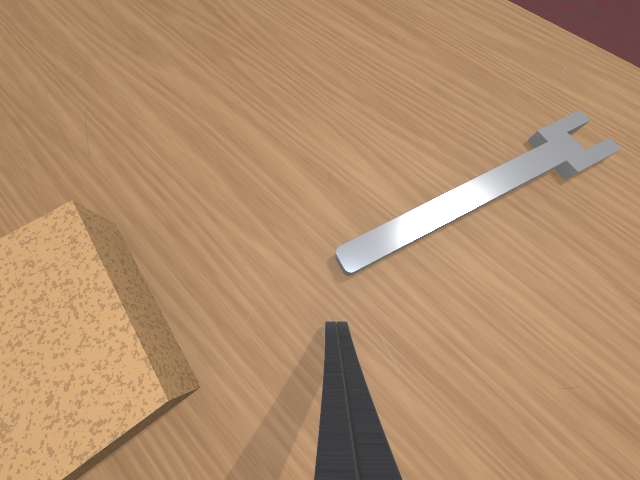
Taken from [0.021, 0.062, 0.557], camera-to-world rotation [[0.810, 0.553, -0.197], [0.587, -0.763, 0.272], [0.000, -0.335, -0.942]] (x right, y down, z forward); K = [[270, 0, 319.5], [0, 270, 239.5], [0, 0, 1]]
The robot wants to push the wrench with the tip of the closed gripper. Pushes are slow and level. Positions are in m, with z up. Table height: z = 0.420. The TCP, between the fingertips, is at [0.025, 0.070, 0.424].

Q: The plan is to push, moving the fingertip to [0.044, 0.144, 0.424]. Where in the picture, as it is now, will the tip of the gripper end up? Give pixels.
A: [445, 229]

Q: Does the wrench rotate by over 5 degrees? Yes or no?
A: No

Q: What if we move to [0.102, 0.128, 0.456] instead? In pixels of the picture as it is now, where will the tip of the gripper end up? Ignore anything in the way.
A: [609, 319]

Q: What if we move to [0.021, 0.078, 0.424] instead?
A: [338, 308]
